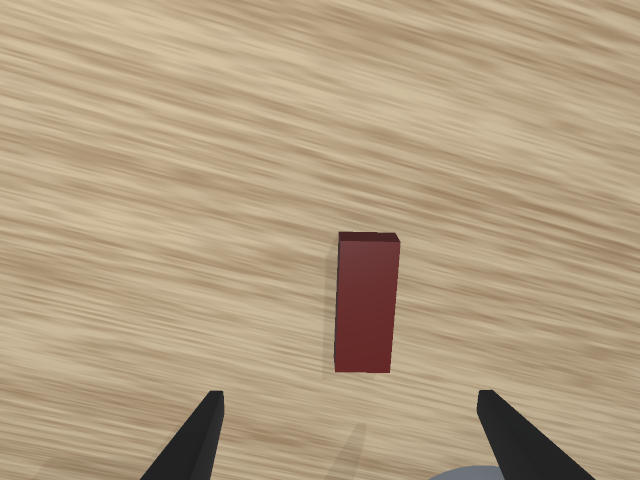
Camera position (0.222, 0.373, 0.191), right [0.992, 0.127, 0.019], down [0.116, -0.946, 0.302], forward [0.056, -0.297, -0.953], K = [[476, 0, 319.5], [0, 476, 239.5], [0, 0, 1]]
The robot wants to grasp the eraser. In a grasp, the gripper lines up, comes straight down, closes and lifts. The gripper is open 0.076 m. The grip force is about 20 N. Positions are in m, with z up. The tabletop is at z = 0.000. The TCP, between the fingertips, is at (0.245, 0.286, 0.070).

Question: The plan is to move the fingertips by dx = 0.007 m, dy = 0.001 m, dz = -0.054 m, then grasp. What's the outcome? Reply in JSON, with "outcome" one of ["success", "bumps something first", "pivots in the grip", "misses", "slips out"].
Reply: {"outcome": "misses"}
